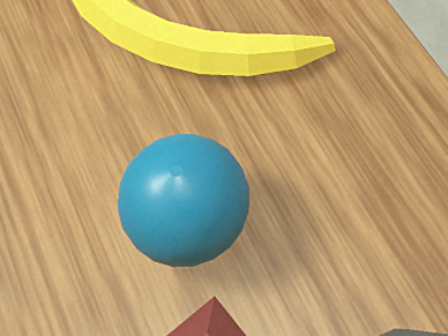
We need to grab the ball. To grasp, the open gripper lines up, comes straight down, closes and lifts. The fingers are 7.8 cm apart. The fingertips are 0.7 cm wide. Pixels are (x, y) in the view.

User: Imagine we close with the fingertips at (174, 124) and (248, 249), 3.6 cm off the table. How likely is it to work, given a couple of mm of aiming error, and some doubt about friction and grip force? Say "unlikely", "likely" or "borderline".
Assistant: borderline
